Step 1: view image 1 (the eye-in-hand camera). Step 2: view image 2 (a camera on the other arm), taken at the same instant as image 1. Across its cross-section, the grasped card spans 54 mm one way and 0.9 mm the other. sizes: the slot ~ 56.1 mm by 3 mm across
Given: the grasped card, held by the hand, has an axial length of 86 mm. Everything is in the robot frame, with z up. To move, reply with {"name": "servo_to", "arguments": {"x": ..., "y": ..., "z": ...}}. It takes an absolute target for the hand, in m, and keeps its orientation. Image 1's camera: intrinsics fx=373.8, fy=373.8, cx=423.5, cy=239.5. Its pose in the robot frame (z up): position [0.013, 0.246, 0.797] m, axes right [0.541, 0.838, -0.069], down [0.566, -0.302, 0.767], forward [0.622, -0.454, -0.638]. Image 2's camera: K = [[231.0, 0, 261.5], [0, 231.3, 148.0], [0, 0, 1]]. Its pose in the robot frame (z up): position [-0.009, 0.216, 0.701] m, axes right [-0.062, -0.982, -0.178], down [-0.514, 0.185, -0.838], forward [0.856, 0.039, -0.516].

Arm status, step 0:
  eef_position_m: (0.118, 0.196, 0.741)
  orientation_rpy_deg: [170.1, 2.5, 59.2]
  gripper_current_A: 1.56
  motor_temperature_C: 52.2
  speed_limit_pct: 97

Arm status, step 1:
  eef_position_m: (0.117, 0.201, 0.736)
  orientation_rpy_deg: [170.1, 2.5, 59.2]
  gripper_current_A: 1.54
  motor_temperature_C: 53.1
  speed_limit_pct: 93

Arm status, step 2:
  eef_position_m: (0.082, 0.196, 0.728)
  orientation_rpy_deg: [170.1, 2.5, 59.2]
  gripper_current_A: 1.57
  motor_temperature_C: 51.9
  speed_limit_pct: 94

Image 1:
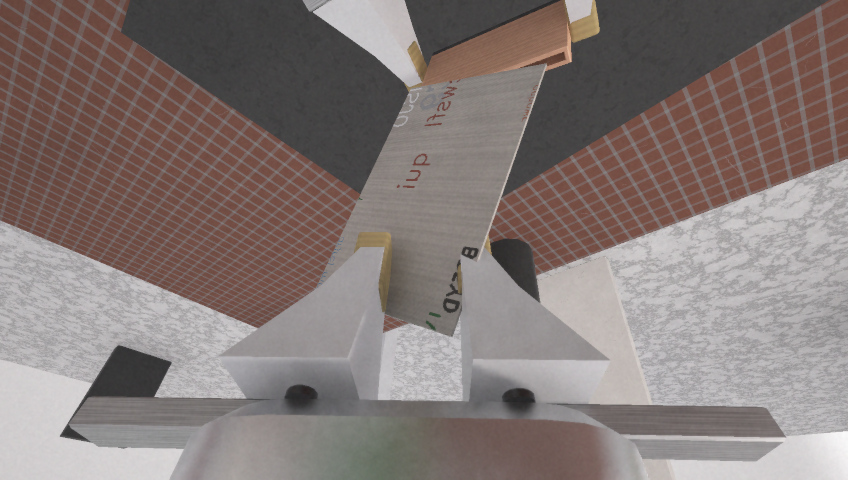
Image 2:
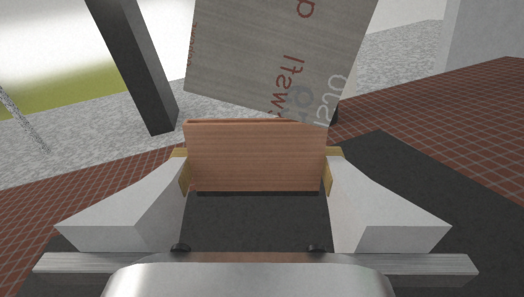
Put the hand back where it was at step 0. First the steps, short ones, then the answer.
Now at (0.082, 0.196, 0.728)
Move by (0.036, 0.000, 0.013)
x: 0.082 + 0.036 = 0.118
y: 0.196 + 0.000 = 0.196
z: 0.728 + 0.013 = 0.741
Final answer: {"name": "servo_to", "arguments": {"x": 0.118, "y": 0.196, "z": 0.741}}
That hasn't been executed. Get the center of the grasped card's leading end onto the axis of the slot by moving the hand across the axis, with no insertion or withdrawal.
{"name": "servo_to", "arguments": {"x": 0.091, "y": 0.197, "z": 0.728}}
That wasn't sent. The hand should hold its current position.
{"name": "servo_to", "arguments": {"x": 0.082, "y": 0.196, "z": 0.728}}
